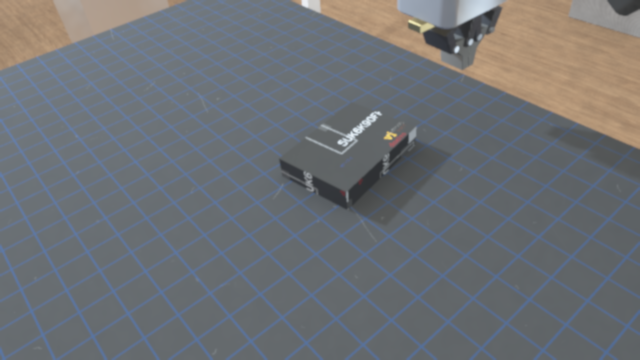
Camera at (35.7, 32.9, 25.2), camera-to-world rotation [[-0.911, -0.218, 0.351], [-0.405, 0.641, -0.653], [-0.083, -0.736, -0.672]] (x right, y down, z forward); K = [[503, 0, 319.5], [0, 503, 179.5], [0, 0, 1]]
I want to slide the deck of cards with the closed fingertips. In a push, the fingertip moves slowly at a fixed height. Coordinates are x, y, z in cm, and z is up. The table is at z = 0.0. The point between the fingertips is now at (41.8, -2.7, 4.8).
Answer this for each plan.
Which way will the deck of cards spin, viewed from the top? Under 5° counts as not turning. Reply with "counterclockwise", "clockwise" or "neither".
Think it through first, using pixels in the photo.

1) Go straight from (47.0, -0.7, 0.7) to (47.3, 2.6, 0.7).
Center of mass: (349, 151)
Path: (384, 109) to (367, 130)
The line of the push goes through the center of mass.
That leaves almost no lever to turn it.
Answer: neither
